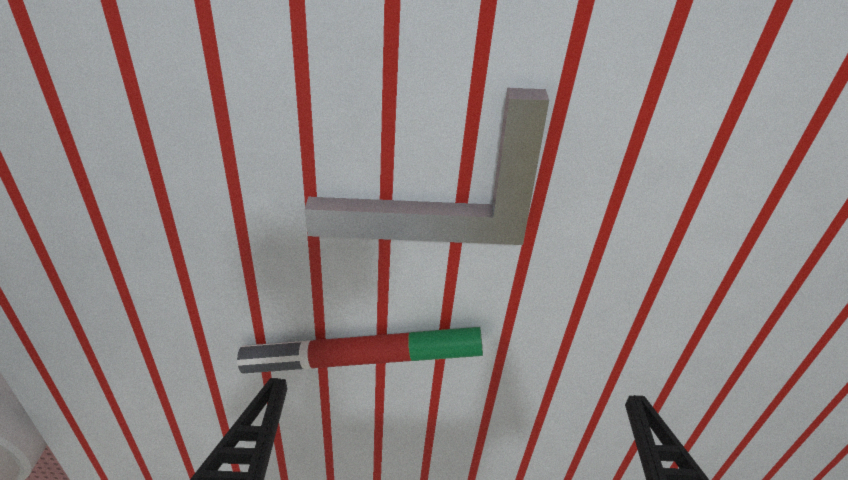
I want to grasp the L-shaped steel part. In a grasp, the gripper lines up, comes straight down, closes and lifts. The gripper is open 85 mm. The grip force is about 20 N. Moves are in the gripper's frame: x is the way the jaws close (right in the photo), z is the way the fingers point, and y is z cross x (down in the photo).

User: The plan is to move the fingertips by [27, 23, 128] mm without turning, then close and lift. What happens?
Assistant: It's held firmly, and lifts cleanly.
